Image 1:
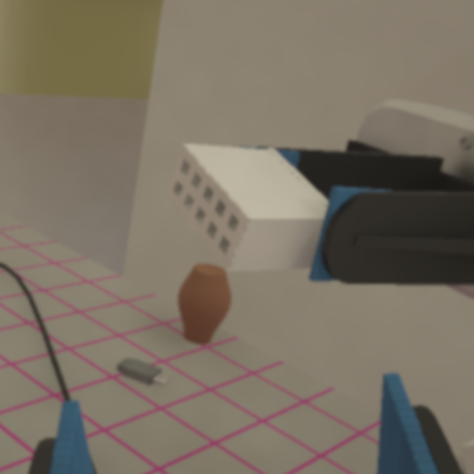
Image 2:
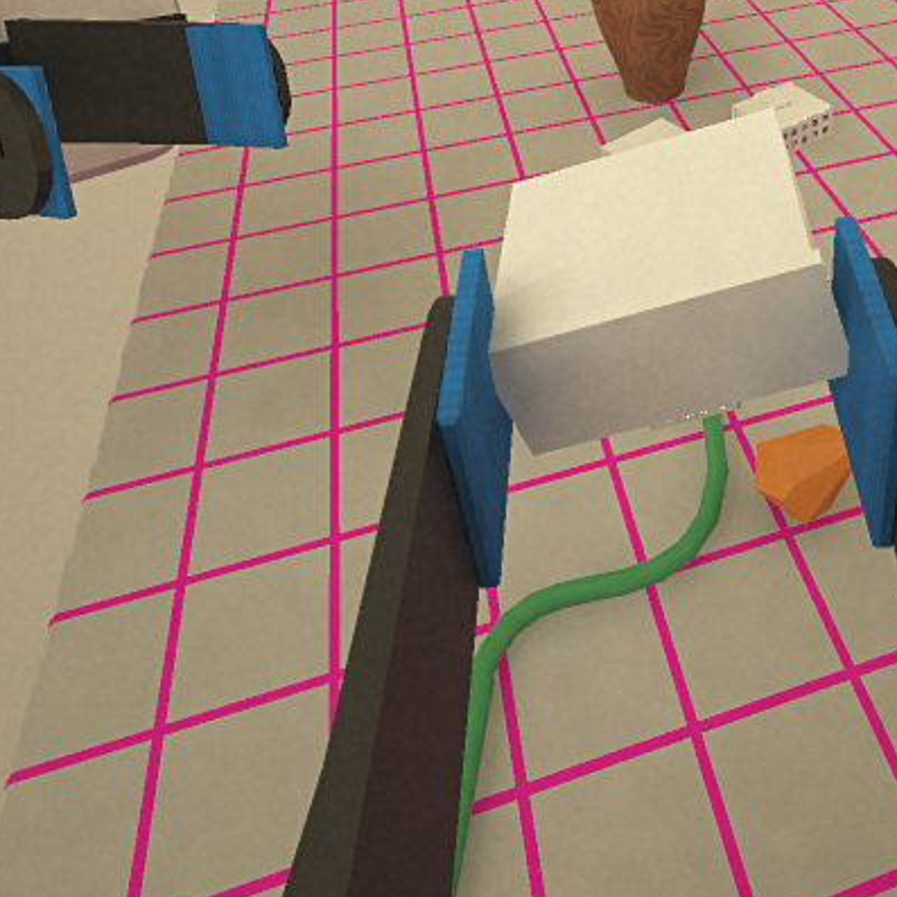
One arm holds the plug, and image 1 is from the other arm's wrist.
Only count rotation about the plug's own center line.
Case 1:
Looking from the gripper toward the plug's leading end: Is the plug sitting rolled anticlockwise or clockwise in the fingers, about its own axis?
Anticlockwise
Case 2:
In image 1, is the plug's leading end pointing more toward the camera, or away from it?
Toward
